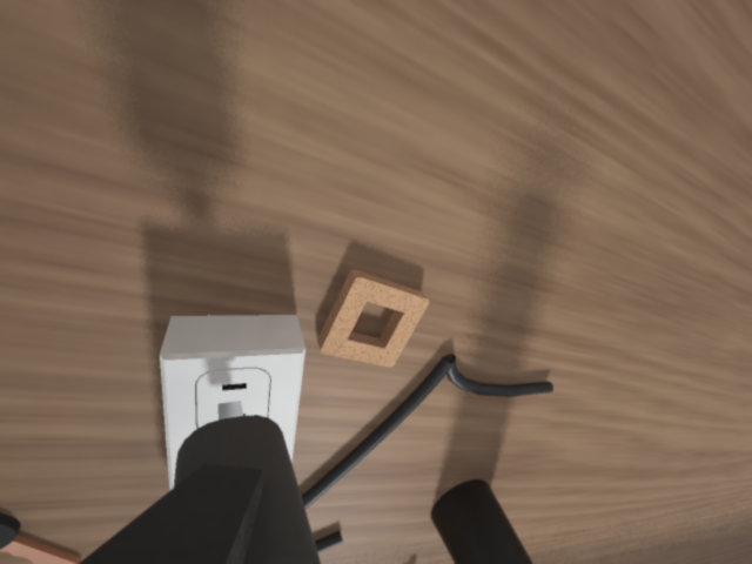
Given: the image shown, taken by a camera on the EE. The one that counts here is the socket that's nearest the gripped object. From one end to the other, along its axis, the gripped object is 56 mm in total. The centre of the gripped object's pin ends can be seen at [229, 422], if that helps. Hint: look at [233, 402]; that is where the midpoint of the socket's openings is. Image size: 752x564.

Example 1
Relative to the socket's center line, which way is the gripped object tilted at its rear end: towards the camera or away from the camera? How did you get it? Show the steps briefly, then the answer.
If it were straight, the gripped object would be seen about 46° from end-on
It's seen about 36° from end-on
Its rear end leans 46 - 36 = 10° towards the camera, so its tip points away from the camera
=> towards
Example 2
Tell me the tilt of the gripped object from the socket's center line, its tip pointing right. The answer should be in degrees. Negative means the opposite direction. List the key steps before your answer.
Tip at [229, 422]
10 mm back along its center line: [231, 444]
If it were straight, that would be at [228, 450]
The difference has a component of 2.8 px right
At about 3.99 px/mm, that's 2.8 / 3.99 = 0.7 mm
Its rear end leans asin(0.7 / 10) = 4° that way, so its tip points left
=> -4
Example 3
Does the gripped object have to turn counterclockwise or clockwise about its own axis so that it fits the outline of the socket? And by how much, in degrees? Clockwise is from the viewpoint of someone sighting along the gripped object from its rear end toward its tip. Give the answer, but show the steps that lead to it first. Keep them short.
Across its tip, its midline runs from [217, 424] to [240, 420]
Matched to the socket, that would run from [217, 424] to [240, 420]
So it's rolled about 0°
=> 0°
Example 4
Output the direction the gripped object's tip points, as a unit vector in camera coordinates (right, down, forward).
[-0.41, -0.27, 0.87]
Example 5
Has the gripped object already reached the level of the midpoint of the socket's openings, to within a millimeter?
no
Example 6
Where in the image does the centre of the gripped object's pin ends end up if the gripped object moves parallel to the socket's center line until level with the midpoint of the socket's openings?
[229, 402]
